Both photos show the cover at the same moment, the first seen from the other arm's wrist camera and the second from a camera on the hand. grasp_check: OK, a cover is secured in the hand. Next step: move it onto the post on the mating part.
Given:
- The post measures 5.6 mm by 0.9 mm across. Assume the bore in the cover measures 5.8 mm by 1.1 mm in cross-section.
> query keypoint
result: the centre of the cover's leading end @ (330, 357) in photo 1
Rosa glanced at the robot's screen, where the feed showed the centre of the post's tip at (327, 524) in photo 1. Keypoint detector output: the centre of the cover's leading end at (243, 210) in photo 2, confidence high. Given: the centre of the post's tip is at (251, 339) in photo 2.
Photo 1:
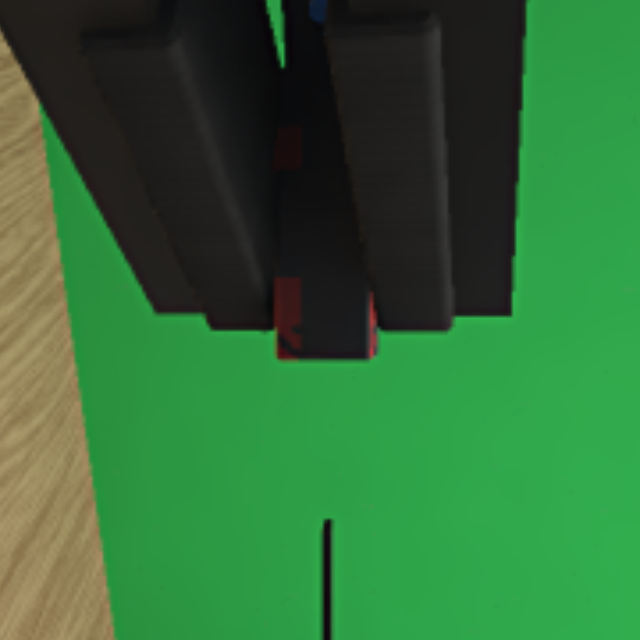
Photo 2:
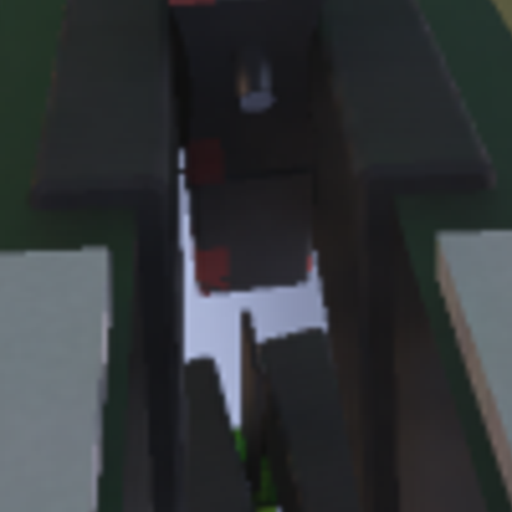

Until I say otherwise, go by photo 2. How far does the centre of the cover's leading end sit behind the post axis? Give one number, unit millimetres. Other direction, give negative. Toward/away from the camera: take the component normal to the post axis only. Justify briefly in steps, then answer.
Photo 2: leading end at (243, 210), post at (251, 339)
Photo 1: leading end at (330, 357), post at (327, 524)
Let g be the gap along the axis, d the offset away from photo 2's camera, and s the offset to the right in photo 2
s ≈ -0.8 mm
In photo 2 it looks 9.8 mm out along the axis: 0.35 g + 0.94 d + 0.01 s = 9.8
In photo 1 it looks 17.2 mm out along the axis: 0.97 g + 0.25 d - 0.06 s = 17.2
Solving: g = 16.6 mm, d = 4.3 mm
Answer: 4.3
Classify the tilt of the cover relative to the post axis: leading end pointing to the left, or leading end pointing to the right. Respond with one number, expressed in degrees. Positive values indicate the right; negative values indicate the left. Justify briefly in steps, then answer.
Leading end at (243, 210)
20 mm back along its center line: (240, 78)
If it were straight, that would be at (242, 88)
The difference has a component of 2.3 px to the left
At about 13.51 px/mm, that's 2.3 / 13.51 = 0.2 mm
Its back end leans asin(0.2 / 20) = 1° that way, so its leading end points to the right
Answer: 1
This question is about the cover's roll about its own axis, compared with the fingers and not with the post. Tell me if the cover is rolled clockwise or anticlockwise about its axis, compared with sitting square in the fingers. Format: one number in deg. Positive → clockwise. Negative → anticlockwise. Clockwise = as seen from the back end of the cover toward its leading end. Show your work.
Across its leading end, its midline runs from (188, 217) to (298, 204)
Square in the fingers, that would run from (187, 213) to (298, 208)
So it's rolled about 4° anticlockwise
Answer: -4
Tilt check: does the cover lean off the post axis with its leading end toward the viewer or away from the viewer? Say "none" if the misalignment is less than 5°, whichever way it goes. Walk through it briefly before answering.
If it were straight, the cover would be seen about 25° from end-on
It's seen about 28° from end-on
Its back end leans 28 - 25 = 3° away from the viewer, so its leading end points toward the viewer
Answer: none
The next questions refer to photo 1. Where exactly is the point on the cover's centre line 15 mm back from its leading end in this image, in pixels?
(330, 206)
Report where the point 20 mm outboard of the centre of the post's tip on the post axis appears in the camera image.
(327, 327)
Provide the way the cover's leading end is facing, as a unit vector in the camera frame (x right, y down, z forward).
[0.00, 0.98, 0.19]
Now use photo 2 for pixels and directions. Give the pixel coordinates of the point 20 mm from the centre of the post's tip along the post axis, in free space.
(252, 242)
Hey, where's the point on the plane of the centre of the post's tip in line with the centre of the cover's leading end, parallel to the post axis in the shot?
(243, 292)
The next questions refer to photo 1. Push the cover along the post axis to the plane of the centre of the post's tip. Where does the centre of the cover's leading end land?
(330, 514)
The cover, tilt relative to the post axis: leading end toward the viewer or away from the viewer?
Toward
